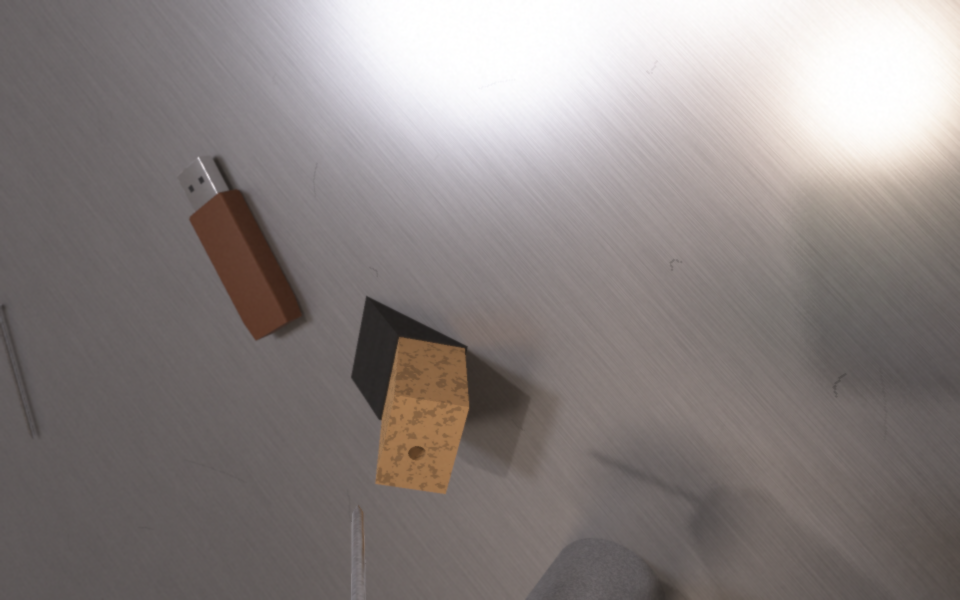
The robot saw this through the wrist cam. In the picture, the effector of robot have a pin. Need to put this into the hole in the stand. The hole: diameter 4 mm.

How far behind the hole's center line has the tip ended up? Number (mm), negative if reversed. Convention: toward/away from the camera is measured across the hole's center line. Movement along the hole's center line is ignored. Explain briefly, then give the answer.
Tip at (358, 505), hole at (417, 453)
Gap along the axis ≈ 38.9 mm
Pushed straight in, it lands at (373, 380)
Its miss has a component of 69.7 px toward the viewer
Scale that way ≈ 3.77 px/mm
Offset = 69.7 / 3.77 = 18.5 mm
So: -18.5
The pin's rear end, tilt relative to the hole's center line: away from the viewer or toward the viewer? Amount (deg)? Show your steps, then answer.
If it were straight, the pin would be seen about 42° from end-on
It's seen about 29° from end-on
Its rear end leans 42 - 29 = 13° toward the viewer, so its tip points away from the viewer
So: toward, 13°
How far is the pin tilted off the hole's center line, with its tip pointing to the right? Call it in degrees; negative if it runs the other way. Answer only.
-5
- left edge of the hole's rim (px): (408, 452)
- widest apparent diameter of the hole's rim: 18 px
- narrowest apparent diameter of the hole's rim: 14 px
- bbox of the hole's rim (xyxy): [408, 446, 426, 460]
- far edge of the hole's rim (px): (416, 460)
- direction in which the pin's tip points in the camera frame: [-0.16, -0.25, 0.96]
